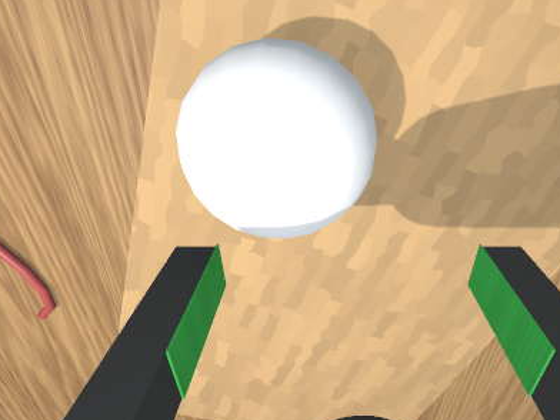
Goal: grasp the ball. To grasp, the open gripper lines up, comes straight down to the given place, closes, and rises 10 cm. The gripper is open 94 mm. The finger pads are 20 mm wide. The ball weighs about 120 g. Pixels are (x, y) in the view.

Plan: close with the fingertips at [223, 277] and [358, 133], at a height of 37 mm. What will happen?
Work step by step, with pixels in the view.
Way in: a finger hits the ball at [344, 137].
Answer: A finger hits the ball on the way in.
